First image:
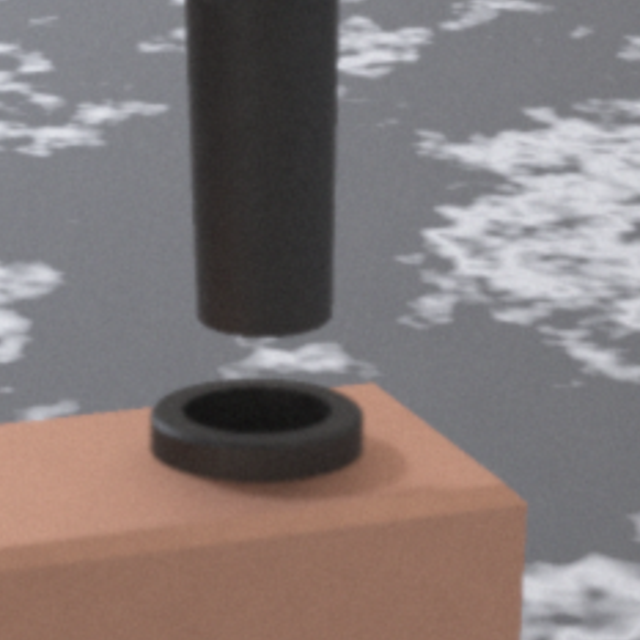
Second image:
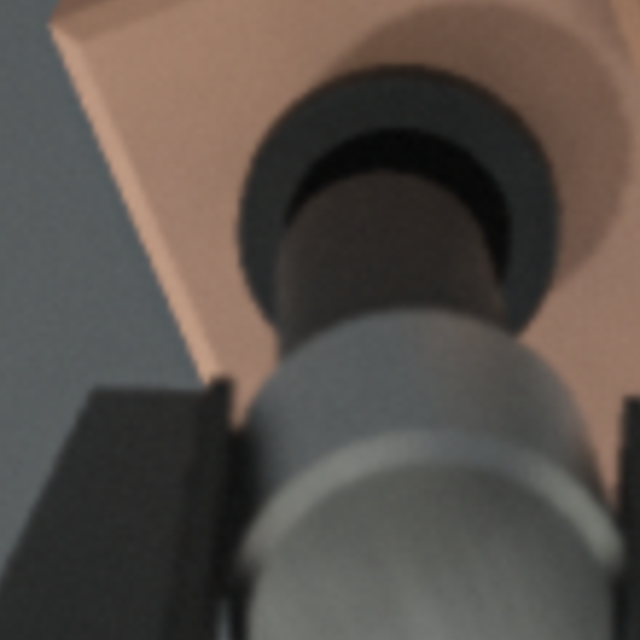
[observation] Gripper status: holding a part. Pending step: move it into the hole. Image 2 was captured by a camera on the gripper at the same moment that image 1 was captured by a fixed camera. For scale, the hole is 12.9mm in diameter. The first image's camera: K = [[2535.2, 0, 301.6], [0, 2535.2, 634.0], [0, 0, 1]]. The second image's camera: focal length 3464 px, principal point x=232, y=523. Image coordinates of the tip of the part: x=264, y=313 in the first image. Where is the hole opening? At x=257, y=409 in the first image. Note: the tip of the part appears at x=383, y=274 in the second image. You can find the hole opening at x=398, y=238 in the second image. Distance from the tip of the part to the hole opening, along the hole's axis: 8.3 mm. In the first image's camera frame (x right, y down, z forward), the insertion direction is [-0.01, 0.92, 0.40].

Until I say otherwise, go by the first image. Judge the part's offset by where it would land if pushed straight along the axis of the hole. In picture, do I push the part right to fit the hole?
No

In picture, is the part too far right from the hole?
Yes

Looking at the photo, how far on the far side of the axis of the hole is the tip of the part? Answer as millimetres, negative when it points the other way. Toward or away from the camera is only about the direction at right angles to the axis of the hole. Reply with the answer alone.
+0.6

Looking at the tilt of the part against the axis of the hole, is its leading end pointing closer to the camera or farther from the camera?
farther

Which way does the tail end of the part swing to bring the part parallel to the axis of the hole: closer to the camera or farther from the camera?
farther
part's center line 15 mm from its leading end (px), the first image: x=263, y=140
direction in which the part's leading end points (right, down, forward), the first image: [0.00, 0.89, 0.46]
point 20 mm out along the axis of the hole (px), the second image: x=388, y=358
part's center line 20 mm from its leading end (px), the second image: x=401, y=407
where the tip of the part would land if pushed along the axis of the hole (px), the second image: x=387, y=227
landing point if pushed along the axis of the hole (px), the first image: x=264, y=407
